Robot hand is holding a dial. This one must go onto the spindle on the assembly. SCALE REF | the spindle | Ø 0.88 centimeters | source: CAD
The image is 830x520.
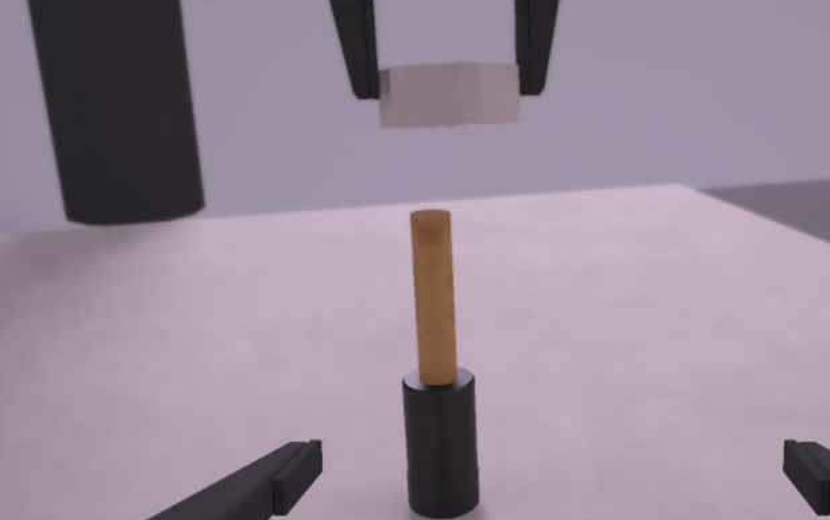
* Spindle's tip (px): [430, 213]
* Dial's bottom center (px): [451, 126]
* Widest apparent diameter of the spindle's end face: 41 px
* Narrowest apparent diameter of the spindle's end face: 9 px
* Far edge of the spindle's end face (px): [430, 209]
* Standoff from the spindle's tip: 14.3 mm
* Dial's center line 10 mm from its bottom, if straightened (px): [449, 84]
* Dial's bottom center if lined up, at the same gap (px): [427, 147]
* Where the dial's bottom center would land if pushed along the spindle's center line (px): [453, 184]
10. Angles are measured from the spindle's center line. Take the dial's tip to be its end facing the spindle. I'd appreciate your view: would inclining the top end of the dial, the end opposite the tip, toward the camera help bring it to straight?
Yes
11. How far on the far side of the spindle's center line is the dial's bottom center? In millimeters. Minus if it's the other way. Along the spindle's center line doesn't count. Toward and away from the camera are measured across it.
32.4
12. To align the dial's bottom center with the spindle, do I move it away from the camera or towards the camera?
Towards
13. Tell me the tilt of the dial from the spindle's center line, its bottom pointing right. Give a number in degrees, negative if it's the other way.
1
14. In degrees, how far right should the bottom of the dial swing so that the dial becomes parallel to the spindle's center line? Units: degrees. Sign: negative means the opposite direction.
-1
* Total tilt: 8 deg
